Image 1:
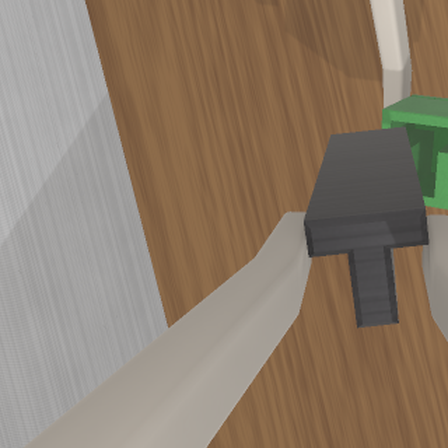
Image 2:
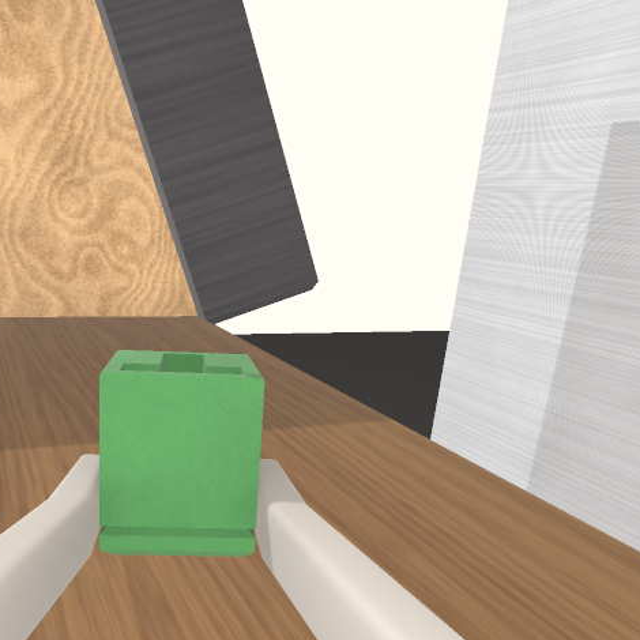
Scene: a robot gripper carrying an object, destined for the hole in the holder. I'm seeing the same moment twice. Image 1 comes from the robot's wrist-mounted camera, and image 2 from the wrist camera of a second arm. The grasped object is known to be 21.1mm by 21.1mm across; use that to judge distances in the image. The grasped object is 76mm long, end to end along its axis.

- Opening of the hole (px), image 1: (423, 160)
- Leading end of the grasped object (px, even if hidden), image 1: (372, 165)
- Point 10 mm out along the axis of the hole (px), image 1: (413, 169)
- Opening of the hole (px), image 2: (183, 362)
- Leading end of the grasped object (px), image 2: (249, 304)
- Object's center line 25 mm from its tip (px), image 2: (208, 170)
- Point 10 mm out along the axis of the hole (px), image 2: (184, 309)
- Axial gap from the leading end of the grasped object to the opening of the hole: 1.14 cm
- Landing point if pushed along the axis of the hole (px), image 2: (245, 364)
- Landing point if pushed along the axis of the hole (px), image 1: (385, 156)

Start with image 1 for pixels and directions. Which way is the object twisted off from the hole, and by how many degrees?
Counterclockwise, 9.8°

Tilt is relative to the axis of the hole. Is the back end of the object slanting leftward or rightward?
It slants rightward.

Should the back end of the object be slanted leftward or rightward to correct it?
It should be slanted leftward.

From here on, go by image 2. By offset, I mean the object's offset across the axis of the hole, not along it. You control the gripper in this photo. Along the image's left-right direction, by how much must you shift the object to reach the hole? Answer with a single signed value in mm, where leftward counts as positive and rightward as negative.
+12.0 mm

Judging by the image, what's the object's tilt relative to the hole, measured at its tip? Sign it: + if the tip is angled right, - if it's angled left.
20.1°

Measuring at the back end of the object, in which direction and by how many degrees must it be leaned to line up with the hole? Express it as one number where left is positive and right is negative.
-20.1°
